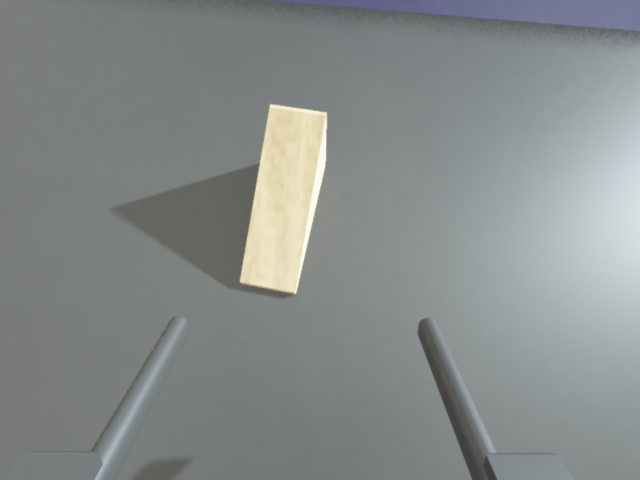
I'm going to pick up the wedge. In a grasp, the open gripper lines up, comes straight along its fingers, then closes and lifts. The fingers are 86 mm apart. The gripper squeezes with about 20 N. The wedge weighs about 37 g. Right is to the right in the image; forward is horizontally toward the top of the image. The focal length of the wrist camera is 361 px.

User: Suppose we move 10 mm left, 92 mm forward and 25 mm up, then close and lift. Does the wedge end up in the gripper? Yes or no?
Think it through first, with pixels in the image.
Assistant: Open fingertips: (178, 94) and (382, 96)
Their height above the table: 74 mm
Way in: clear.
Between the pads: nothing. They close 83 mm to the side of it.
Answer: No

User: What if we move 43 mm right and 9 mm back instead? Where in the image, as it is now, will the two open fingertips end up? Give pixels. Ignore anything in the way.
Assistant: (303, 351) and (538, 353)

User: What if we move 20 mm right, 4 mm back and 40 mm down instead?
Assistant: (256, 353) and (439, 354)

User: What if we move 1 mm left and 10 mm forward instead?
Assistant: (191, 301) and (413, 302)

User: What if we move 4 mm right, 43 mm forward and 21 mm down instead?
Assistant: (225, 244) and (404, 246)

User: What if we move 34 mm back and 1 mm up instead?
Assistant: (172, 427) and (429, 428)

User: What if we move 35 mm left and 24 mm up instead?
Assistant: (51, 310) and (324, 311)
